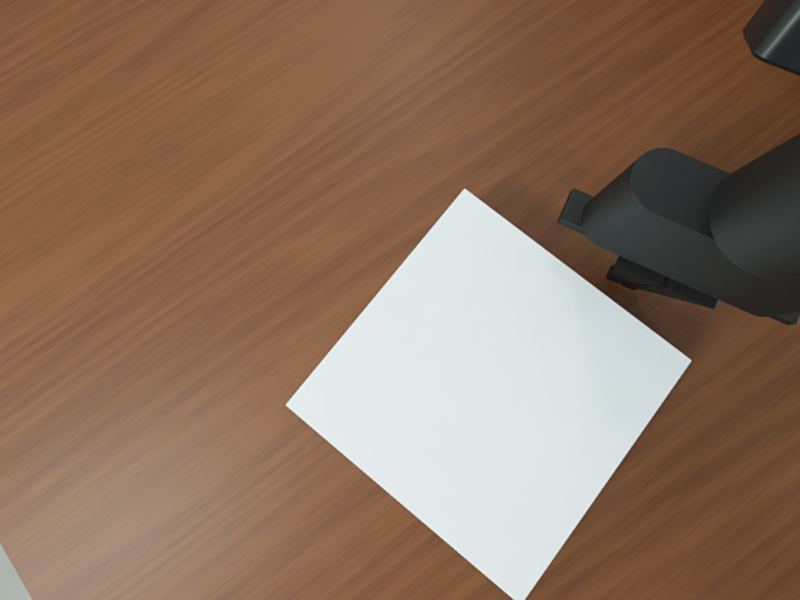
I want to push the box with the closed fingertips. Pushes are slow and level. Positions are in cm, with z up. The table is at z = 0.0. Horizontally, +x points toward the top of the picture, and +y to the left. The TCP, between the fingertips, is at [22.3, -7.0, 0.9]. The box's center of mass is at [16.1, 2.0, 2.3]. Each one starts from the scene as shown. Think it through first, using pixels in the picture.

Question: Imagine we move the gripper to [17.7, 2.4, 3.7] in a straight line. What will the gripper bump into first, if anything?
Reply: Path of the gripper's tip: [622, 278] to [479, 352]
Height above the table: 0.9 cm to 3.7 cm
After 1.9 cm, a finger hits the box at [588, 283].
Answer: The box

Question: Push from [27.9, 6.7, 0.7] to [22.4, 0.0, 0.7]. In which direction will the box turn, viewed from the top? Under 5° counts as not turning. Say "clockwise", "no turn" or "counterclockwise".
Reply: Center of mass: [482, 381]
Path: [398, 192] to [508, 276]
Looking along the push, its line passes 6.2 cm left of the center of mass.
Pushing on the left turns it clockwise.
Answer: clockwise

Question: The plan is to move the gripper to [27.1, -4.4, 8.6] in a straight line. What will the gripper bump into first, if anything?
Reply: Path of the gripper's tip: [622, 278] to [643, 141]
Height above the table: 0.9 cm to 8.6 cm
Nothing is in the way.
Answer: Nothing

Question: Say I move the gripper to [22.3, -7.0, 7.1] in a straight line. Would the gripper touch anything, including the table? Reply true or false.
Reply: Path of the gripper's tip: [622, 278] to [688, 252]
Height above the table: 0.9 cm to 7.1 cm
Nothing is in the way.
Answer: false

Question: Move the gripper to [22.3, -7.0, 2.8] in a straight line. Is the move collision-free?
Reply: Path of the gripper's tip: [622, 278] to [639, 271]
Height above the table: 0.9 cm to 2.8 cm
Nothing is in the way.
Answer: Yes
